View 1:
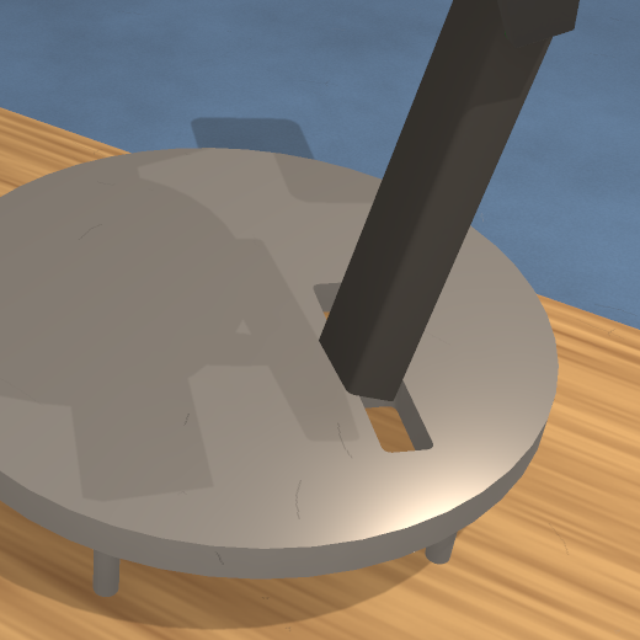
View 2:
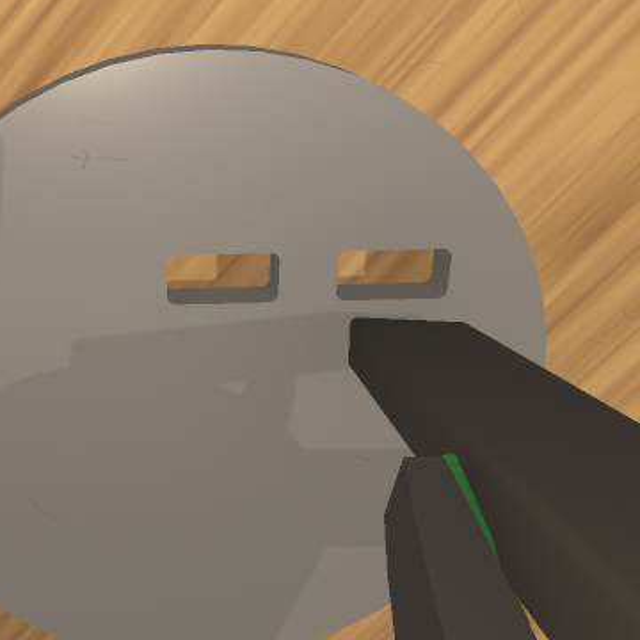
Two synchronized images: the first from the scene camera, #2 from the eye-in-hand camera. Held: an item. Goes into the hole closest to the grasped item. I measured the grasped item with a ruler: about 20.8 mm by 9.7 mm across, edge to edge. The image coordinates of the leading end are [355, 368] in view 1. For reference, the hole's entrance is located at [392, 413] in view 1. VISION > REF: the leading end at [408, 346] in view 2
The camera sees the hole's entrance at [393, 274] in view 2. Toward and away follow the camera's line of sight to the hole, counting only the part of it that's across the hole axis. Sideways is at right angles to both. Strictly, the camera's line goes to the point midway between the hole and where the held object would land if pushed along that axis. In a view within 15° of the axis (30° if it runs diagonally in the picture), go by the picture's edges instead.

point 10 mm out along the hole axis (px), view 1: [401, 374]
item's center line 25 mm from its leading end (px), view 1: [404, 250]
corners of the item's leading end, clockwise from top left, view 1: [317, 337], [362, 345], [396, 402], [348, 394]
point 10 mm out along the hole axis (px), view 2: [412, 295]
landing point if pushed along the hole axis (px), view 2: [386, 318]
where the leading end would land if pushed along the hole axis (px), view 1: [346, 415]

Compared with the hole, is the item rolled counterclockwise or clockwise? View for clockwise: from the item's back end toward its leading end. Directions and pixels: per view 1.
clockwise

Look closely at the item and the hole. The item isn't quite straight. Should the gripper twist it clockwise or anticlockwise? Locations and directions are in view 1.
anticlockwise

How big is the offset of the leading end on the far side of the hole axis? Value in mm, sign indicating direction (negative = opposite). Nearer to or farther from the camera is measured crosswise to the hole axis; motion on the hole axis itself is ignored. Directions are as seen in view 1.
-3.2

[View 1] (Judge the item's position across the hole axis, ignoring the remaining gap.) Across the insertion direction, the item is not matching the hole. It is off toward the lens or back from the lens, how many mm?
Toward the lens, 3.2 mm.

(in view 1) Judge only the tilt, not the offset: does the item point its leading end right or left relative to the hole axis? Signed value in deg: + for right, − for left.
-11

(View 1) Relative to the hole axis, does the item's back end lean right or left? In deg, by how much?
11 deg right

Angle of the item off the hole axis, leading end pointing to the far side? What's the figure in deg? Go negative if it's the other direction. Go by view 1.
-15
